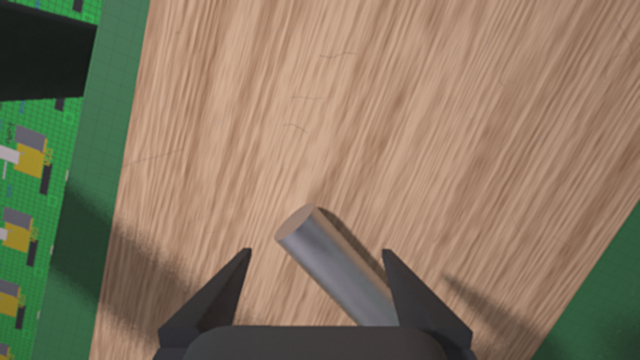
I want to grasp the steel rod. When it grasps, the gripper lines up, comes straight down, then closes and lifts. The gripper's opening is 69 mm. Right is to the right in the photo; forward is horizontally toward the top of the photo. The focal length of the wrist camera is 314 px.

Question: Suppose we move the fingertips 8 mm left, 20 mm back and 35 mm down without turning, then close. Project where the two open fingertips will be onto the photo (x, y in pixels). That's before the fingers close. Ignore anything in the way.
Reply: [252, 251] and [357, 252]

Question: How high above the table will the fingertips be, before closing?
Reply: 21 mm

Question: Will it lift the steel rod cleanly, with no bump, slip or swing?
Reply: No

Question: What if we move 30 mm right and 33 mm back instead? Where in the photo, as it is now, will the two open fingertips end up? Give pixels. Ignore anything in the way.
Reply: [309, 304] and [431, 304]
